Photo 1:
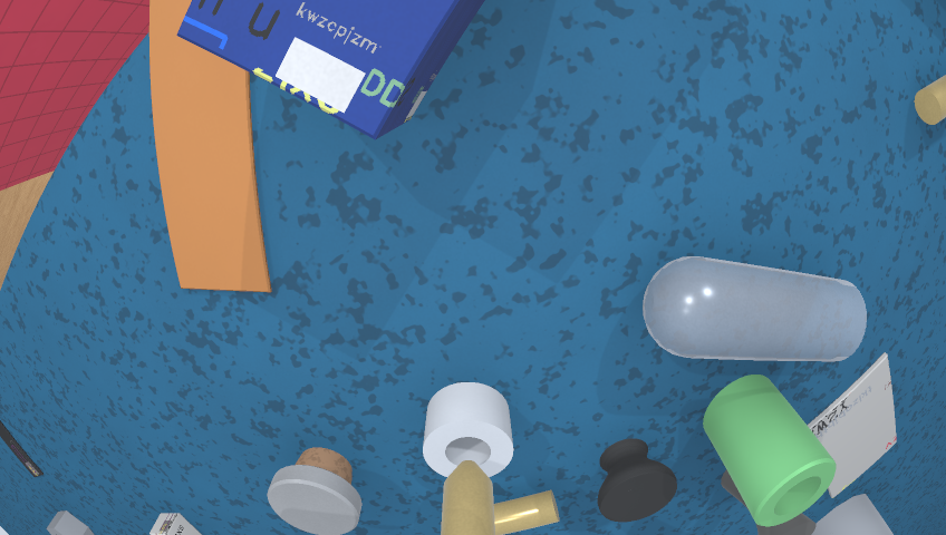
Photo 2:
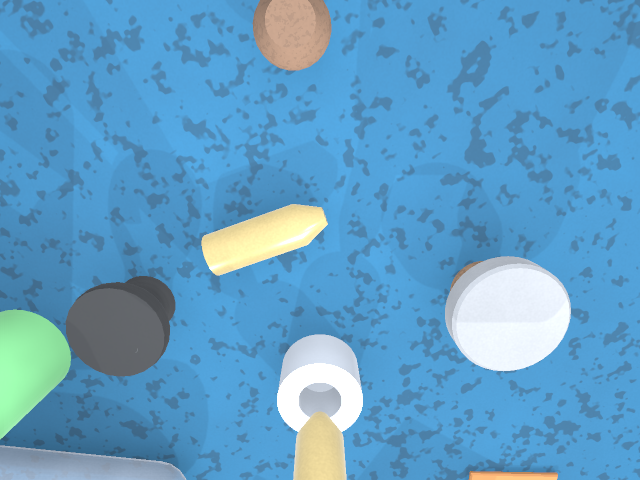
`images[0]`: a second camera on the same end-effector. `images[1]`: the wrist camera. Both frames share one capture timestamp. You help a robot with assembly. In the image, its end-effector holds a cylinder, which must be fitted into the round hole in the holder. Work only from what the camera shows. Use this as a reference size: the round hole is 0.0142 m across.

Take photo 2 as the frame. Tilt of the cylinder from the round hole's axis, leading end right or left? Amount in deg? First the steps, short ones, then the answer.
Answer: Leading end at (319, 418)
10 mm back along its center line: (319, 445)
If it were straight, that would be at (319, 443)
The difference has a component of 0.1 px right
At about 3.5 px/mm, that's 0.1 / 3.5 = 0.0 mm
Its tail end leans asin(0.0 / 10) = 0° that way
So: 0°
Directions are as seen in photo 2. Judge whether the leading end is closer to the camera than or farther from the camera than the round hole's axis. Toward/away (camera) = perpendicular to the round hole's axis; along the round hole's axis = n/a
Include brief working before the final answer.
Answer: Photo 2: leading end at (319, 418), round hole at (319, 401)
Photo 1: leading end at (468, 466), round hole at (468, 452)
Let g be the gap along the axis, d the offset away from photo 2's camera, and s the offset to the right in photo 2
s ≈ 0.0 mm
In photo 2 it looks 5.1 mm out along the axis: 0.61 g + 0.79 d = 5.1
In photo 1 it looks 4.3 mm out along the axis: 0.73 g - 0.68 d = 4.3
Solving: g = 6.9 mm, d = 1.1 mm
So: Farther
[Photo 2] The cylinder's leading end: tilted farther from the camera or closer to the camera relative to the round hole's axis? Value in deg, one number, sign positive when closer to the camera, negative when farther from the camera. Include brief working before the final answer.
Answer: If it were straight, the cylinder would be seen about 40° from end-on
It's seen about 43° from end-on
Its tail end leans 43 - 40 = 3° farther from the camera, so its leading end points closer to the camera
So: 3
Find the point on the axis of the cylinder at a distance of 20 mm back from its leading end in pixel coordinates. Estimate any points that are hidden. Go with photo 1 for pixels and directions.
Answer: (468, 518)
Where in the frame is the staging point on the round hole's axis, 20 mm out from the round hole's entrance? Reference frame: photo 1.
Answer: (468, 503)
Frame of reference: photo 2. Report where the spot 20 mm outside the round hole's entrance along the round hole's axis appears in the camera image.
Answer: (319, 449)
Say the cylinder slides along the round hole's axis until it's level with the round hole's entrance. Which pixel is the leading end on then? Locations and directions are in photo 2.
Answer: (319, 404)
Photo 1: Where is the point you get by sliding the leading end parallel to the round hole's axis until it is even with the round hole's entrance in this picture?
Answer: (468, 450)
